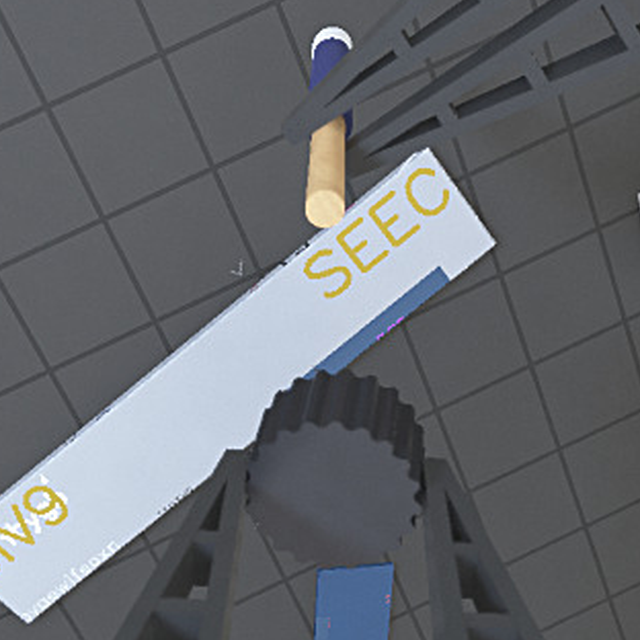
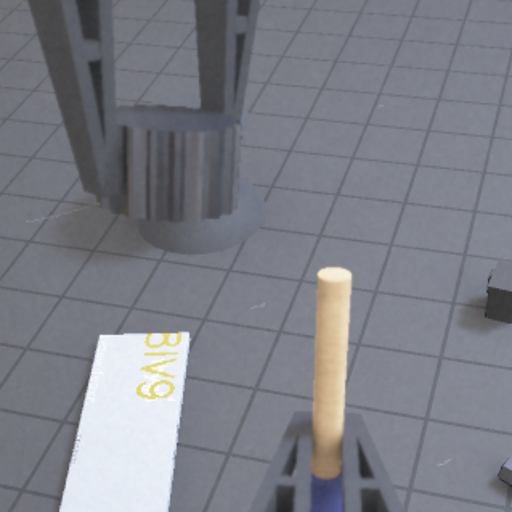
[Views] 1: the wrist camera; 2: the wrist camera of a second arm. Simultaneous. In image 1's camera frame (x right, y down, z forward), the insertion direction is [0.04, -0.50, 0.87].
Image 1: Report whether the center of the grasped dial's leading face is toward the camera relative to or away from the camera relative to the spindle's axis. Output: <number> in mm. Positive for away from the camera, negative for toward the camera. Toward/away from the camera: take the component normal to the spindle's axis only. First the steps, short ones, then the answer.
Image 1: leading end at (341, 441), spindle at (325, 209)
Image 2: leading end at (167, 202), spindle at (334, 274)
Let g be the gap along the axis, d the offset away from image 1's camera, and s the offset to the right in image 1
s ≈ 3.1 mm
In image 1 it looks 33.8 mm out along the axis: 0.35 g + 0.94 d - 0.03 s = 33.8
In image 2 it looks 11.4 mm out along the axis: 0.92 g + 0.23 d - 0.33 s = 11.4
Solving: g = 4.9 mm, d = 34.2 mm
So: 34.2
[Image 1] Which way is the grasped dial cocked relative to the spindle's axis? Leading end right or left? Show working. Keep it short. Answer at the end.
Leading end at (341, 441)
10 mm back along its center line: (334, 479)
If it were straight, that would be at (341, 480)
The difference has a component of 7.1 px left
At about 7.14 px/mm, that's 7.1 / 7.14 = 1.0 mm
Its tail end leans asin(1.0 / 10) = 6° that way, so its leading end points right
So: Right
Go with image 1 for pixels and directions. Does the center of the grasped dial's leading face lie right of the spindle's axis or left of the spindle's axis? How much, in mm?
Right, 3.1 mm
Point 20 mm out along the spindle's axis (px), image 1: (322, 268)
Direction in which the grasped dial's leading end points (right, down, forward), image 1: [0.14, -0.50, 0.86]
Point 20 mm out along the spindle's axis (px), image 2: (340, 151)
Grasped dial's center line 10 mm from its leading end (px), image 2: (168, 145)
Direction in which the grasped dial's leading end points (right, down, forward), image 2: [-0.07, 0.89, 0.44]
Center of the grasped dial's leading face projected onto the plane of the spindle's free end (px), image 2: (169, 229)
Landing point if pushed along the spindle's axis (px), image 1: (341, 424)
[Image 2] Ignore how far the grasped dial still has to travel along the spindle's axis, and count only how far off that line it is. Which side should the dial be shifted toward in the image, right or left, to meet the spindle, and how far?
Right, 28.1 mm
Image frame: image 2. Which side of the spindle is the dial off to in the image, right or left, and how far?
Left, 28.1 mm
